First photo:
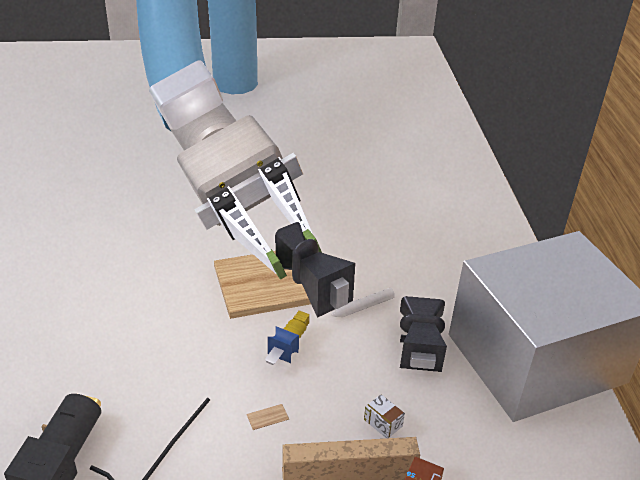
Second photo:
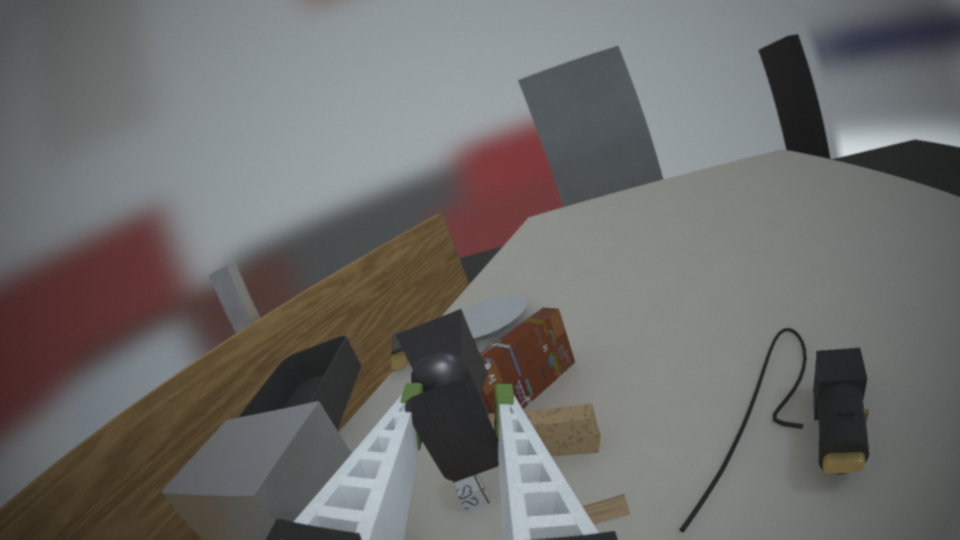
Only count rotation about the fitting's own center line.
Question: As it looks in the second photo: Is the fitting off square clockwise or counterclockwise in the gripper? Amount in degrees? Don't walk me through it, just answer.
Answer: 20° counterclockwise
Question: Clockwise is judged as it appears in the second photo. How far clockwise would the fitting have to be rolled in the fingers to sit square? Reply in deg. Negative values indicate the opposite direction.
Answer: 20
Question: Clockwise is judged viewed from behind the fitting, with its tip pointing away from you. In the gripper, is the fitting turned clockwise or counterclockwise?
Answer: counterclockwise
